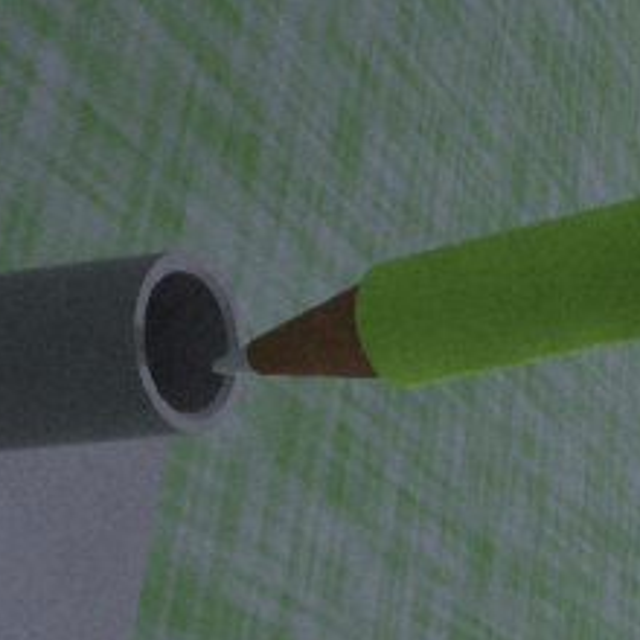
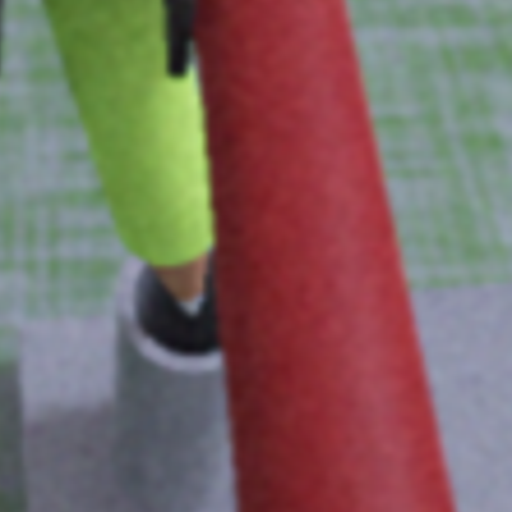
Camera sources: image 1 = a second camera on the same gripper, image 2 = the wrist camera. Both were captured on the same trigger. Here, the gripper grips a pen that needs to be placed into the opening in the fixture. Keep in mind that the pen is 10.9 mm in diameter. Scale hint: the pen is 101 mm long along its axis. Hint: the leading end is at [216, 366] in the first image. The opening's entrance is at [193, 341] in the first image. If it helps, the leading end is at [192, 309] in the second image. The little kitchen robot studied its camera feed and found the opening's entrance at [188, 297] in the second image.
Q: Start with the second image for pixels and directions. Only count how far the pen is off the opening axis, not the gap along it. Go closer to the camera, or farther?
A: Farther.
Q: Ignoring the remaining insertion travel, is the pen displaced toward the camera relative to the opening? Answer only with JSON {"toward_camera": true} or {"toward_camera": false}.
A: {"toward_camera": true}
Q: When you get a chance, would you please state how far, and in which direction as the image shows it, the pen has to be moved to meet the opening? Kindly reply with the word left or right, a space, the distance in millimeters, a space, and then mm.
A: left 0.6 mm
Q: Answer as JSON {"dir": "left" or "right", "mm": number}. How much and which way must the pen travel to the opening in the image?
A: {"dir": "left", "mm": 0.6}
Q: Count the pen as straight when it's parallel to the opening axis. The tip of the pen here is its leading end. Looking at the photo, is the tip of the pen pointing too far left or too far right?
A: It's pointing too far right.
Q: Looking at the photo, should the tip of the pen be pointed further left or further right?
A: It should be pointed further left.
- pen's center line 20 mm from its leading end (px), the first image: [398, 324]
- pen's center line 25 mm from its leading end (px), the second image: [159, 186]
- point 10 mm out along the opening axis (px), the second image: [193, 252]
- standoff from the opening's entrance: 2.9 mm
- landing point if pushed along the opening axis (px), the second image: [191, 321]
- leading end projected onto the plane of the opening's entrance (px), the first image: [187, 369]
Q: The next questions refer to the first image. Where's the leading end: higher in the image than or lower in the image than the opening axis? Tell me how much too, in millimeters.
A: 2.5 mm lower
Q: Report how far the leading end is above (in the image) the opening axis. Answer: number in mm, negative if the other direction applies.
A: -2.5
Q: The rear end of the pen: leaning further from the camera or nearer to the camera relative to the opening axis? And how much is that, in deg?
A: 9° nearer
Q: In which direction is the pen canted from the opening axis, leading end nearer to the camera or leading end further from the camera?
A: further
